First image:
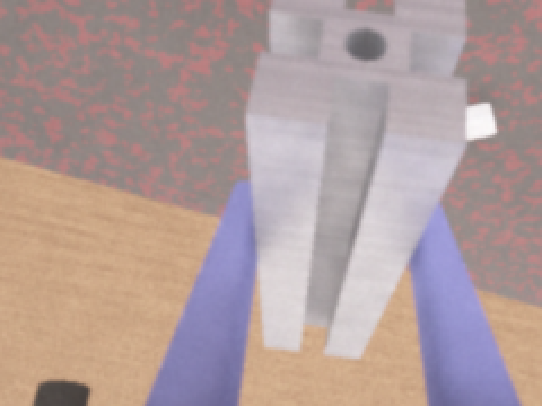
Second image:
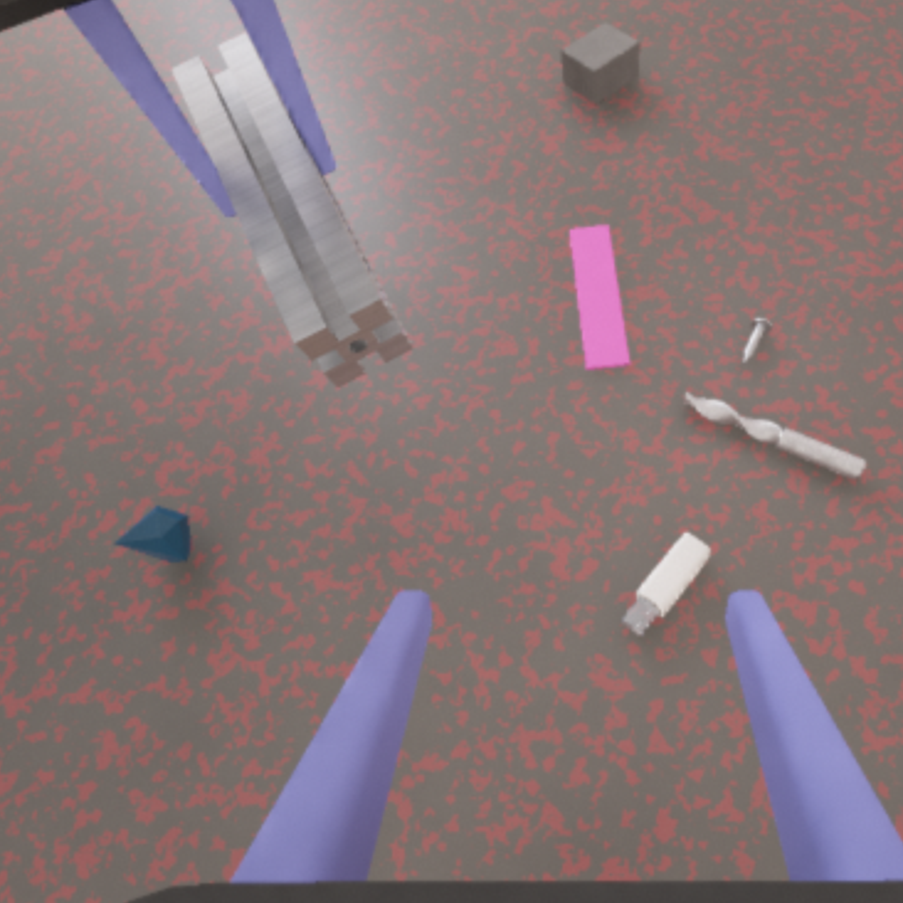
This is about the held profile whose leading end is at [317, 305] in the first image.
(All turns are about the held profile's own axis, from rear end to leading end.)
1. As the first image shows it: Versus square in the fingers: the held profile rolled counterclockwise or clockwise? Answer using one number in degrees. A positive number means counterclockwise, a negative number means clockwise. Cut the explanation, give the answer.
-6

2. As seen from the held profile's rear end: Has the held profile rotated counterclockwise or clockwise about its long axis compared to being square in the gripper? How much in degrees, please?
clockwise, 6°

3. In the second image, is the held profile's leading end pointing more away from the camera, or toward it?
toward

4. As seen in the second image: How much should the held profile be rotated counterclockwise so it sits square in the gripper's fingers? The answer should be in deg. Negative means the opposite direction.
-6
